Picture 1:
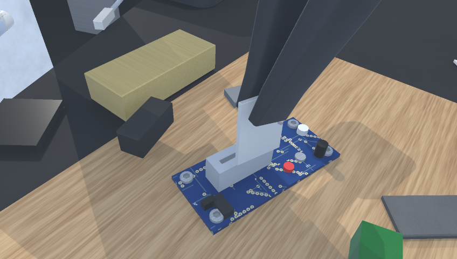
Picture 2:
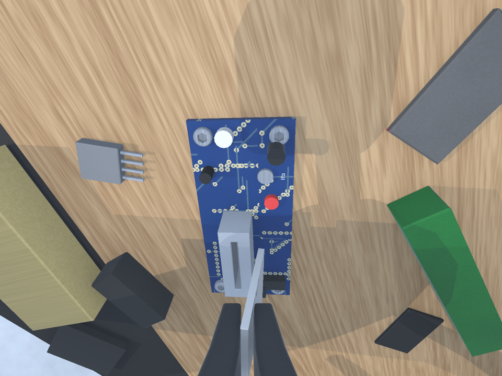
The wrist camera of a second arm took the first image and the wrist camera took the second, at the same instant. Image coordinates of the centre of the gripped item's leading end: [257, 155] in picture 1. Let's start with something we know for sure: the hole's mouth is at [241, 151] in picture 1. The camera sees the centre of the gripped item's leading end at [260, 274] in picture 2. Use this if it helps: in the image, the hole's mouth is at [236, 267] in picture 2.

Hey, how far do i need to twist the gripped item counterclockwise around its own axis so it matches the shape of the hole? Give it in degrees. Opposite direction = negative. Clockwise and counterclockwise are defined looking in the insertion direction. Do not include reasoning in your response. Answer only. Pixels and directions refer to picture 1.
3
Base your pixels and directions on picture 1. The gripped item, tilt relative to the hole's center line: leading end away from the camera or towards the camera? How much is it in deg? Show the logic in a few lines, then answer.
Leading end at [257, 155]
10 mm back along its center line: [259, 137]
If it were straight, that would be at [260, 139]
The difference has a component of 1.5 px away from the camera
At about 1.57 px/mm, that's 1.5 / 1.57 = 1.0 mm
Its back end leans asin(1.0 / 10) = 6° that way, so its leading end points towards the camera
So: Towards, 6°
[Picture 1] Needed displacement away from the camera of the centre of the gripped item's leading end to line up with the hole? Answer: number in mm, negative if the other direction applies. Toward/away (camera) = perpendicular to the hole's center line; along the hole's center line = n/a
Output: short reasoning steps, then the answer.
Picture 1: leading end at [257, 155], hole at [241, 151]
Picture 2: leading end at [260, 274], hole at [236, 267]
Let g be the gap along the axis, d the offset away from picture 1's camera, and s the offset to the right in picture 1
s ≈ 8.0 mm
In picture 1 it looks -0.8 mm out along the axis: 0.69 g + 0.72 d - 0.03 s = -0.8
In picture 2 it looks 1.1 mm out along the axis: 0.71 g - 0.39 d - 0.59 s = 1.1
Solving: g = 5.1 mm, d = -5.7 mm
So: 5.7
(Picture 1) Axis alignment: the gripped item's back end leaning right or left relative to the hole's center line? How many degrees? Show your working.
Leading end at [257, 155]
10 mm back along its center line: [259, 137]
If it were straight, that would be at [260, 139]
The difference has a component of 0.8 px left
At about 2.28 px/mm, that's 0.8 / 2.28 = 0.4 mm
Its back end leans asin(0.4 / 10) = 2° that way, so its leading end points right
So: Left, 2°
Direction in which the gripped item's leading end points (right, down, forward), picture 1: [-0.03, 0.80, 0.60]
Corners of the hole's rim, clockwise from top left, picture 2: [230, 242], [237, 242], [241, 289], [235, 289]
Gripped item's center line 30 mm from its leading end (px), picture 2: [245, 351]
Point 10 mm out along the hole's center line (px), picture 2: [233, 287]
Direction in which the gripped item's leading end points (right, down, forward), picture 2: [0.18, -0.44, 0.88]
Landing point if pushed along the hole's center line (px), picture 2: [261, 264]
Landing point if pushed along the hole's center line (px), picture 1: [256, 162]
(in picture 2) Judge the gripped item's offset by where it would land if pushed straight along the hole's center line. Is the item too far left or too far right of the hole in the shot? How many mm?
Right, 9.3 mm
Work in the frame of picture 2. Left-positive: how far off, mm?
-9.3 mm
